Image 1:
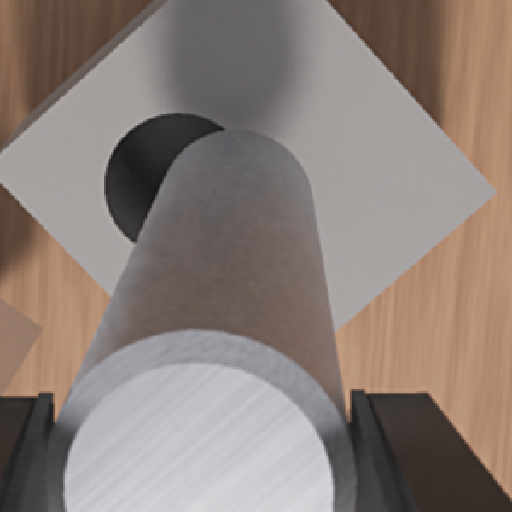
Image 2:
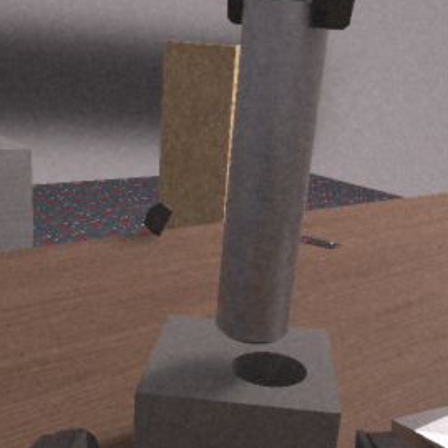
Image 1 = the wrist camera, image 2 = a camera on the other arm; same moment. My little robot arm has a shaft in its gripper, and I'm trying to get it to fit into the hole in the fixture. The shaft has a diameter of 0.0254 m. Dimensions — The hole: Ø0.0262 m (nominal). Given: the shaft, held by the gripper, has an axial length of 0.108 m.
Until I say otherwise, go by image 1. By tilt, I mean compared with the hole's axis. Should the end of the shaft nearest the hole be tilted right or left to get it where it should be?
left
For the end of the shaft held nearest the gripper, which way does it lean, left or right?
left
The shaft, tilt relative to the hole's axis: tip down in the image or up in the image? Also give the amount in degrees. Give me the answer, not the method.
2 deg down
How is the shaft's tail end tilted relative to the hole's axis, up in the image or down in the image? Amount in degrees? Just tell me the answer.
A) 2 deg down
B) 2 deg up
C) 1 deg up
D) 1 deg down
B
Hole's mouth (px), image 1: (178, 186)
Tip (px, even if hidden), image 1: (236, 203)
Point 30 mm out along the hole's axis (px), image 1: (174, 232)
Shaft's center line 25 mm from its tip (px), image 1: (232, 239)
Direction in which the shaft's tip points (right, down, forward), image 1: [0.04, -0.12, 0.99]
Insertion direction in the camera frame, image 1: [-0.02, -0.15, 0.99]
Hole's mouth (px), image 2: (268, 368)
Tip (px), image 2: (251, 329)
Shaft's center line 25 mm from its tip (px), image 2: (259, 262)
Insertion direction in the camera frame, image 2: [-0.07, 0.95, 0.31]
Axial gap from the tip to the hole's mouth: 10.8 mm
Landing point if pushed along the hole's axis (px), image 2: (248, 357)
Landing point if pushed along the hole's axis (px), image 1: (235, 187)
